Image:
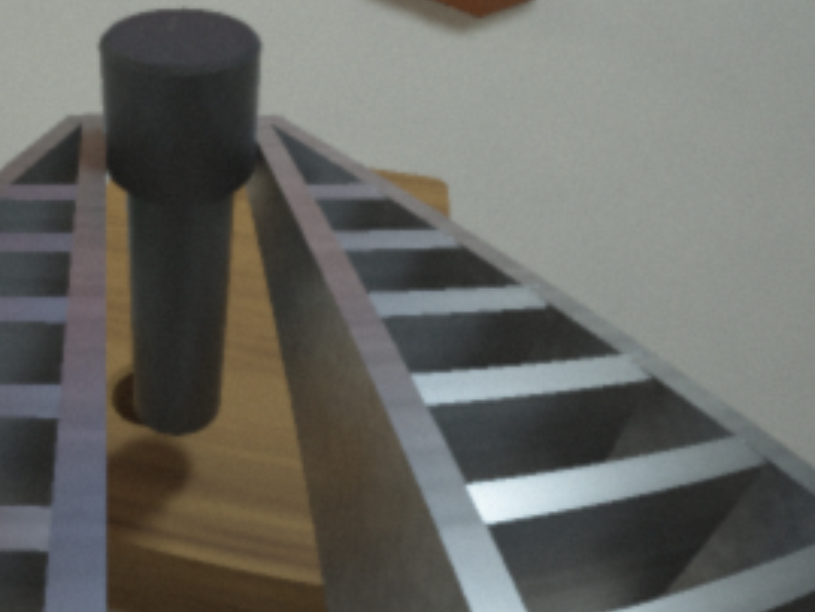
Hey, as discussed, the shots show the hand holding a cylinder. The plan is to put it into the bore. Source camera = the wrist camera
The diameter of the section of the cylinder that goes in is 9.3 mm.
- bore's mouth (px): (150, 392)
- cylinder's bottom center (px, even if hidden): (177, 409)
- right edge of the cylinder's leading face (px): (209, 408)
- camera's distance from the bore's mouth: 9.6 cm
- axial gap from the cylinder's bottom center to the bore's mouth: 6.1 mm
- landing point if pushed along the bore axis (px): (176, 443)
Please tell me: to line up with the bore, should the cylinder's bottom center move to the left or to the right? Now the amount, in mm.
left, 3.0 mm
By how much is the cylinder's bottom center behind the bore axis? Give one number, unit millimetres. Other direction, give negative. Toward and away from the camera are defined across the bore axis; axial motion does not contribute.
-7.9
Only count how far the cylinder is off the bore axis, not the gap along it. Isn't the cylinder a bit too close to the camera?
Yes
